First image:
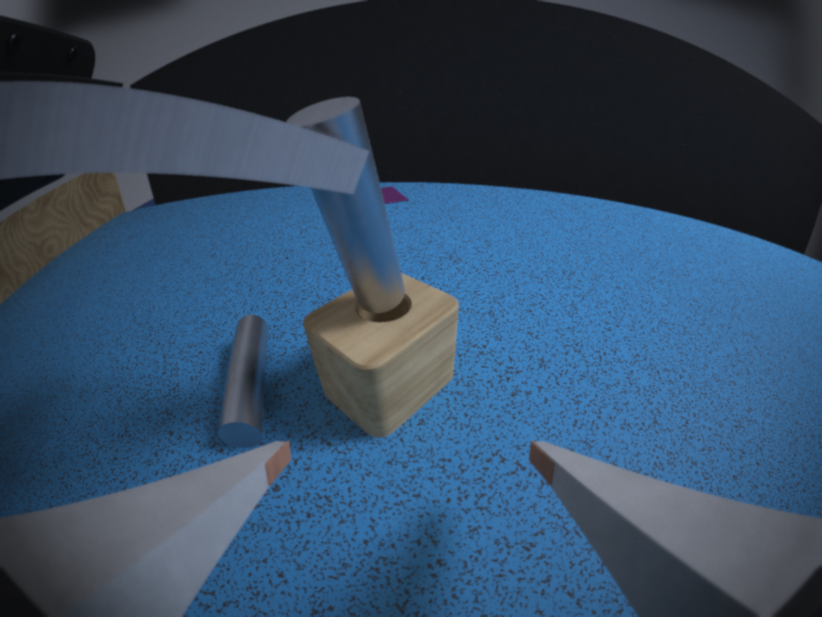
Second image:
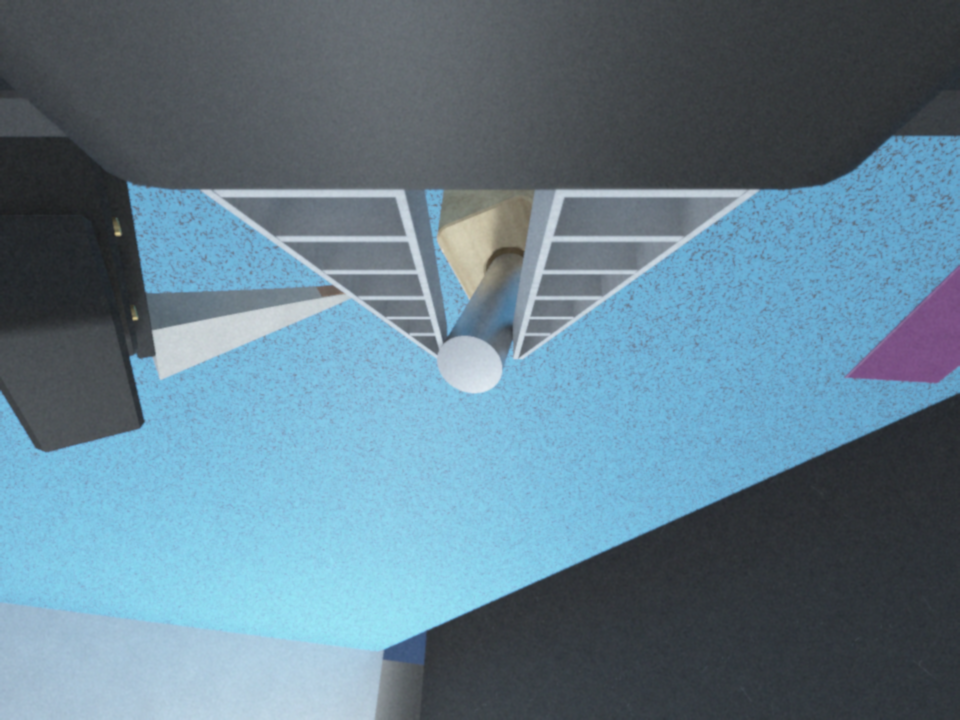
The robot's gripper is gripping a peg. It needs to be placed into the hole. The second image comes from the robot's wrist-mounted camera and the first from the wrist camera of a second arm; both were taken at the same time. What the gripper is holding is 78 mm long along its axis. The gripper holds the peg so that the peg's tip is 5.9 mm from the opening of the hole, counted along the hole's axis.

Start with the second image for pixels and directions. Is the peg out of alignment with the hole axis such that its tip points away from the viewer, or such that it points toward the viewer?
away
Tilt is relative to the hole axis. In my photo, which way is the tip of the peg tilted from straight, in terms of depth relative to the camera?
Away from the camera
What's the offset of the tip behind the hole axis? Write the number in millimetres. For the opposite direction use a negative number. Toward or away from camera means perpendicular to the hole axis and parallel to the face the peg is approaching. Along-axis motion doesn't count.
-0.5
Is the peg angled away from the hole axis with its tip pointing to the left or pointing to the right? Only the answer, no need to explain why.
right
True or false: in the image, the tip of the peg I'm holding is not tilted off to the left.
True
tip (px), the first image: (380, 293)
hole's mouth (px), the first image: (383, 304)
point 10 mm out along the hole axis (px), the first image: (381, 284)
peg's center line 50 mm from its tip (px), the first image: (347, 192)
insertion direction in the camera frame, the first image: [0.03, 0.80, 0.60]
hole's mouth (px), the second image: (509, 269)
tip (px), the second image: (510, 275)
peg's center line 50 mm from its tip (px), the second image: (488, 324)
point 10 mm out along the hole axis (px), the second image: (510, 281)
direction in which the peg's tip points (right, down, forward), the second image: [0.22, -0.52, 0.83]
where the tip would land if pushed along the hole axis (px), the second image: (510, 268)
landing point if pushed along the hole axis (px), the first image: (381, 304)
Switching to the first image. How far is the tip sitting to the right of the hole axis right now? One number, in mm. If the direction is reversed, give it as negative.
-0.6
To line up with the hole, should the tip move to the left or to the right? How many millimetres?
right, 0.6 mm
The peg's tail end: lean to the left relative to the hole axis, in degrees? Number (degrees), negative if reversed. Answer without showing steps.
+9
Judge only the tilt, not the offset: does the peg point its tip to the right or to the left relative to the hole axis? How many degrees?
right, 9°
